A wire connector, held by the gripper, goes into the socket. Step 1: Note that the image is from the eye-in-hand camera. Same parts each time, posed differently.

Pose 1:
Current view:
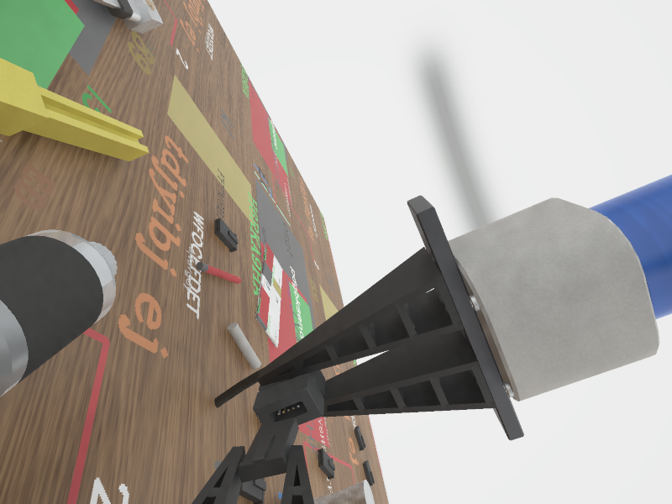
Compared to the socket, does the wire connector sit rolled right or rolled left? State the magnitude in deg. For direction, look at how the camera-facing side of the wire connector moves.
7 deg right
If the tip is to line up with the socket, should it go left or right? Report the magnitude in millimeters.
1.9 mm right
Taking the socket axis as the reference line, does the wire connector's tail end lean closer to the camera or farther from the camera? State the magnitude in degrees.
8 deg closer

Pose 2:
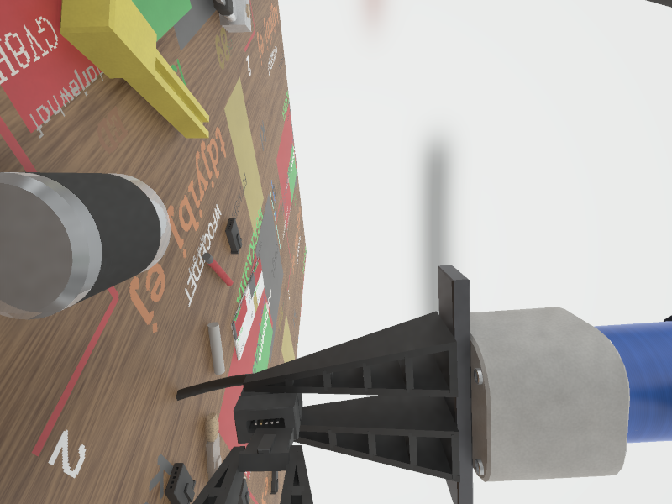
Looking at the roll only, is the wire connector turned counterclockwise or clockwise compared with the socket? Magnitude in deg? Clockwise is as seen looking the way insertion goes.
4 deg clockwise
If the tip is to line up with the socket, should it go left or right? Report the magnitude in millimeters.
3.9 mm left
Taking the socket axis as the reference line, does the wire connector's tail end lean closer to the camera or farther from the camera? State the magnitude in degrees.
16 deg closer

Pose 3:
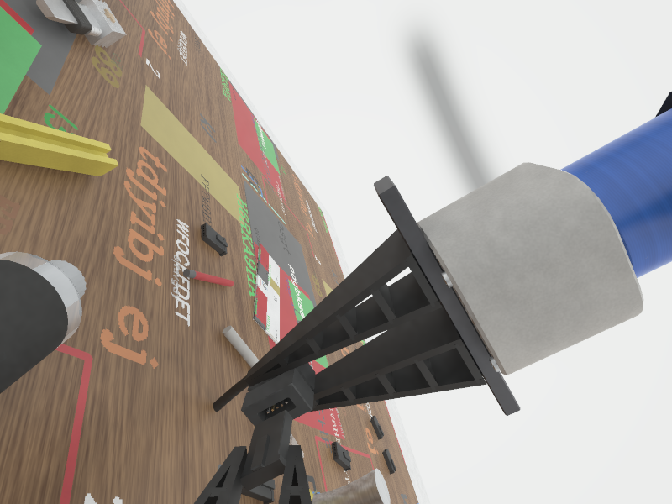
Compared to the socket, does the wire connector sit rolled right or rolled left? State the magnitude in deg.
0 deg
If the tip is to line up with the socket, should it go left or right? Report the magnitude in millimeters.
0.2 mm right
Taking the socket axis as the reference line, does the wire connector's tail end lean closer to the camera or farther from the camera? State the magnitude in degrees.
0 deg

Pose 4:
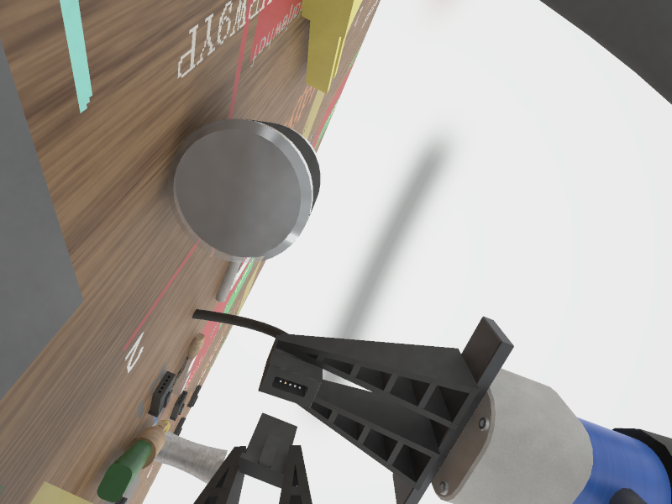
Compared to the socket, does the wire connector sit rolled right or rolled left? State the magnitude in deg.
1 deg left
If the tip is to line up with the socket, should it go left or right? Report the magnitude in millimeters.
1.8 mm right
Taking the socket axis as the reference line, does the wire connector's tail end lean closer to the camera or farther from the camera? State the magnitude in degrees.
3 deg closer

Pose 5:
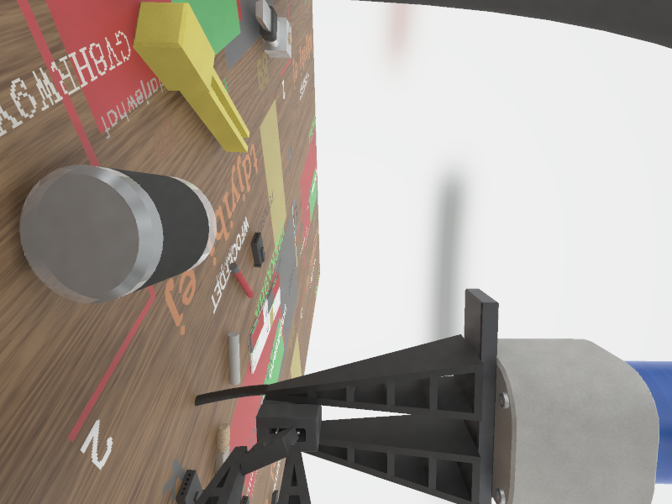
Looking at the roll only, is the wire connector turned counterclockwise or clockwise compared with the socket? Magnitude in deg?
23 deg counterclockwise
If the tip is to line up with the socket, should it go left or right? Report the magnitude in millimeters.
2.0 mm right
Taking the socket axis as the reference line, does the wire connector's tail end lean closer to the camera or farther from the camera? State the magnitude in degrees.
18 deg closer

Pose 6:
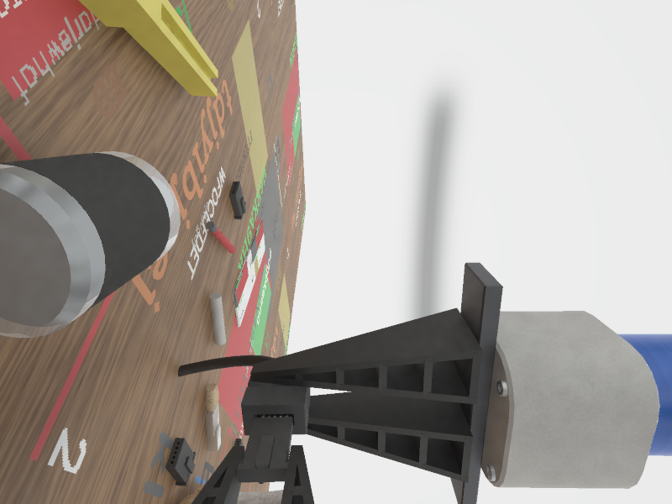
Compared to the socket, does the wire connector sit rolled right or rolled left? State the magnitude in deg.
0 deg
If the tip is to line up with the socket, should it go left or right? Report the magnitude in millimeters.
0.0 mm
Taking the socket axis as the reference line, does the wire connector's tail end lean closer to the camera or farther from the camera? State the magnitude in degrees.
0 deg

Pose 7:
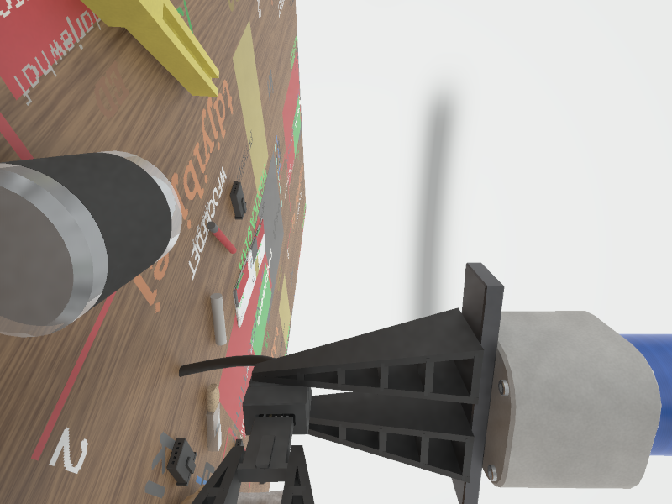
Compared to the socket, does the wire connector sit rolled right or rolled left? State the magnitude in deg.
0 deg
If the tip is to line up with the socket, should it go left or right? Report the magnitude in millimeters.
0.2 mm right
